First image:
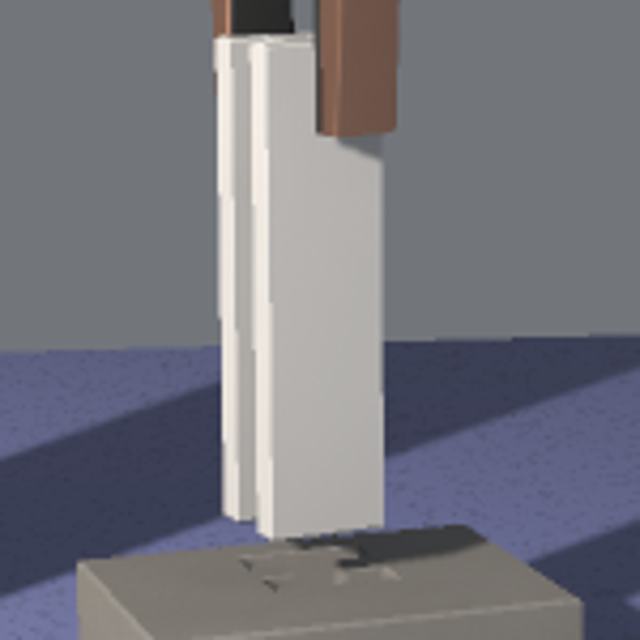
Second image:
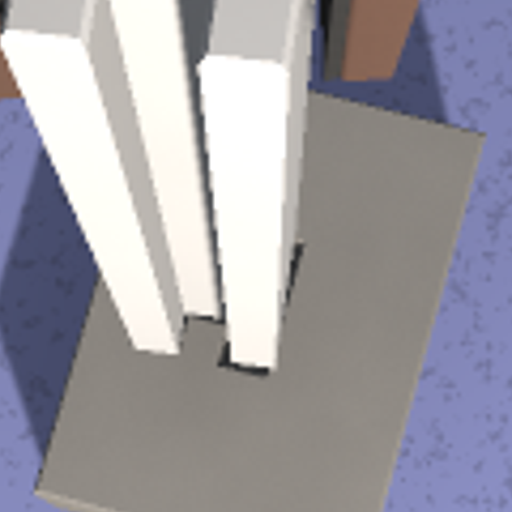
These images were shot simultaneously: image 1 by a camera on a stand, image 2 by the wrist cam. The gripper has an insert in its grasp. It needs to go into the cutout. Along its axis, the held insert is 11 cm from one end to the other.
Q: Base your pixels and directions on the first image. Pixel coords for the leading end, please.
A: (303,522)

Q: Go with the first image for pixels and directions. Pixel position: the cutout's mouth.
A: (316,566)

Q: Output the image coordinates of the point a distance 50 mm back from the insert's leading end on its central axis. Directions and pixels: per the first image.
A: (300,306)

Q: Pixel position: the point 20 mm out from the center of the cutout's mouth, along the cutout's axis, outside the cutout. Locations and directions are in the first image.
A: (315,482)

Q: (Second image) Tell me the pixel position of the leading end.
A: (215,291)

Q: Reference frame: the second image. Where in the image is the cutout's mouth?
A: (216,290)

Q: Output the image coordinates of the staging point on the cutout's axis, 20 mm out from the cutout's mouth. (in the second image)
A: (211,256)

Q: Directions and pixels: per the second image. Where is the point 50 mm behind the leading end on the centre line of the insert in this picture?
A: (201,184)

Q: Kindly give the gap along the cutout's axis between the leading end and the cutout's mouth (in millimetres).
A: 11.2 mm

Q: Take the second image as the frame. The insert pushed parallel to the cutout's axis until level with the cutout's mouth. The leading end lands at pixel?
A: (218,308)

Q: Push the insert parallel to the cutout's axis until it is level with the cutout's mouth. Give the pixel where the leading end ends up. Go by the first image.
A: (303,569)

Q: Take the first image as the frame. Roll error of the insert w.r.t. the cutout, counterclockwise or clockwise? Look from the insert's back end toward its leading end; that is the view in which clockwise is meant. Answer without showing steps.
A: counterclockwise

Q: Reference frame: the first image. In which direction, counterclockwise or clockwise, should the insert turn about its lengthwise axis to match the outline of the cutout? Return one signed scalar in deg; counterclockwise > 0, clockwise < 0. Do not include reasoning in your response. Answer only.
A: -7.0

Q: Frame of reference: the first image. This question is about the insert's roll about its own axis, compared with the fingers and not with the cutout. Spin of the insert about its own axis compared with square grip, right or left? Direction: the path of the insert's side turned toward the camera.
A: left

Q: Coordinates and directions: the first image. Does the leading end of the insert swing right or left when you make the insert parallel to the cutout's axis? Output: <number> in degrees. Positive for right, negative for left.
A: 0.0

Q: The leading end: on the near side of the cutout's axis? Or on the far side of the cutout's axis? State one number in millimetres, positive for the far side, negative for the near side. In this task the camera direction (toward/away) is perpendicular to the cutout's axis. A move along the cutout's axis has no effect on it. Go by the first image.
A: -2.5
